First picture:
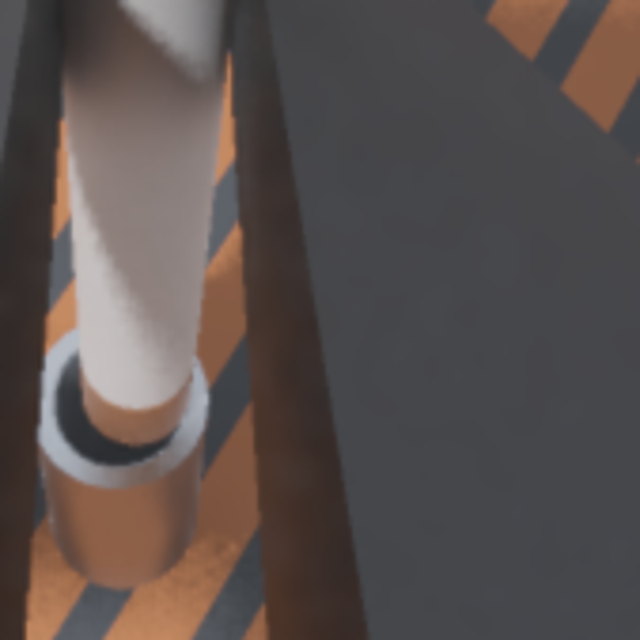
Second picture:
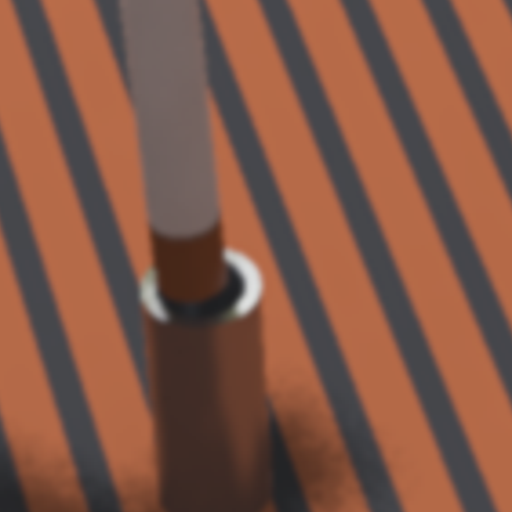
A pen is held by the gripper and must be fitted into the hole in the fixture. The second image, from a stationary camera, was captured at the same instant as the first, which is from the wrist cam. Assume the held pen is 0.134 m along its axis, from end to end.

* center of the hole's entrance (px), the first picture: (119, 399)
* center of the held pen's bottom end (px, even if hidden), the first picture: (136, 393)
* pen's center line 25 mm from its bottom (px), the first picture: (138, 309)
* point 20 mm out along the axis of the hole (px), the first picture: (117, 328)
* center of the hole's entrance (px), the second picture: (200, 286)
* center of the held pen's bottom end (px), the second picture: (191, 282)
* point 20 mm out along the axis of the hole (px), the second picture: (193, 182)
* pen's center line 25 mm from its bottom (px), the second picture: (176, 149)
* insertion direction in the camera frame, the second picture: [-0.03, 0.75, 0.66]
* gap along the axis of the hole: 2 mm
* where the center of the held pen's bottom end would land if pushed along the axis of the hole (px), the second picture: (192, 292)
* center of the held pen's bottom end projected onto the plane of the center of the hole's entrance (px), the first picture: (136, 399)

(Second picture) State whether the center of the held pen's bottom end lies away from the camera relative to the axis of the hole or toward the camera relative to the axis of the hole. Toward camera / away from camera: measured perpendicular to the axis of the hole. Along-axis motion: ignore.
toward

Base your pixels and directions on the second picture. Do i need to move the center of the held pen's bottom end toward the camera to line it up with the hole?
no

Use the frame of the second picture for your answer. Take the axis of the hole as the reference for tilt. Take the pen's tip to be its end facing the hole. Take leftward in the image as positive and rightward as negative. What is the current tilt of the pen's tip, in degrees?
-2°

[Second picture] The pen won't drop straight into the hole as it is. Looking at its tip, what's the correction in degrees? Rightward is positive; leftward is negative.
-2°

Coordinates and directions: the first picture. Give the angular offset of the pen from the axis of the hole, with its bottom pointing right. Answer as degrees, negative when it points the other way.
-1
